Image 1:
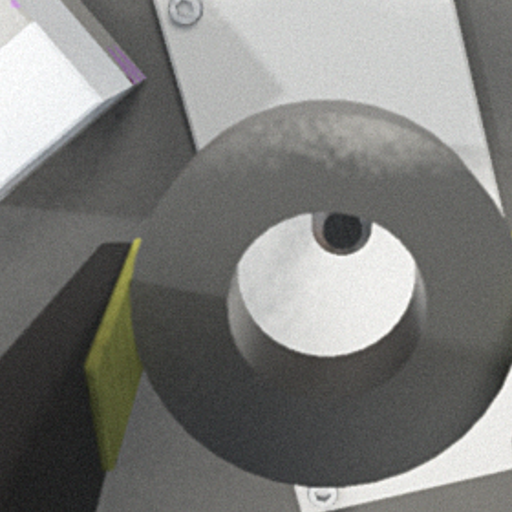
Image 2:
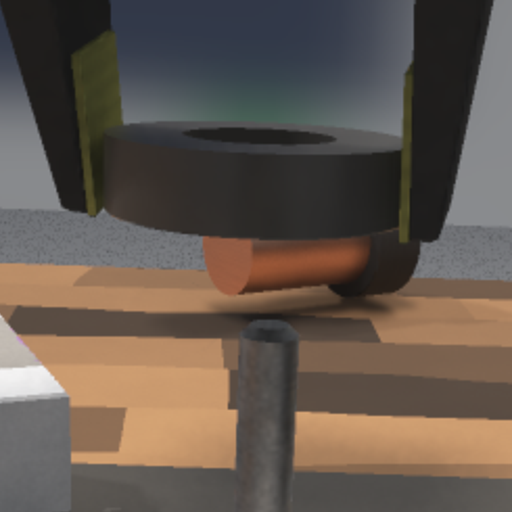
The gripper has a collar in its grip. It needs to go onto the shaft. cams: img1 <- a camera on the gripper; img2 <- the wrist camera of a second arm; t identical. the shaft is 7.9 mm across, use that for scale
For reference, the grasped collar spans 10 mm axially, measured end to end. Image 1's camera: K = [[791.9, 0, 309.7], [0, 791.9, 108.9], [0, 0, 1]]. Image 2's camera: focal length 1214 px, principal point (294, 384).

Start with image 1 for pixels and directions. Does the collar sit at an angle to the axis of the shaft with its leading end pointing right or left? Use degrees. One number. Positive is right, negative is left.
0
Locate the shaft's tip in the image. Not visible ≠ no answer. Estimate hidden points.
(342, 230)
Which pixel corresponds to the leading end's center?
(326, 272)
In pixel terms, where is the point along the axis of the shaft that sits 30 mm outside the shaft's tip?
(351, 332)
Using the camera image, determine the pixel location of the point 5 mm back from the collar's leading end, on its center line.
(326, 290)
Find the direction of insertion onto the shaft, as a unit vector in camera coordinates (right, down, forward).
[0.01, -0.16, 0.99]
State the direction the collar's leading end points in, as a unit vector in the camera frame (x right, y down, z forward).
[0.01, -0.16, 0.99]
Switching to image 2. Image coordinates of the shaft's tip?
(270, 324)
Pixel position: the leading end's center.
(257, 212)
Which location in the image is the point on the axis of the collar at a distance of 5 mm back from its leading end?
(258, 172)
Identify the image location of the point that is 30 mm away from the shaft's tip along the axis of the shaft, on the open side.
(279, 88)
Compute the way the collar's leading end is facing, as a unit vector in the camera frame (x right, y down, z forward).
[-0.04, 0.95, 0.30]
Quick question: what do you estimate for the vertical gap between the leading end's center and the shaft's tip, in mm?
15
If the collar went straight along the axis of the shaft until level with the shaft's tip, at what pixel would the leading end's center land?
(253, 322)
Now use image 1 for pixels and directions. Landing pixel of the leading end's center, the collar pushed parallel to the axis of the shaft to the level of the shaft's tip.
(325, 231)
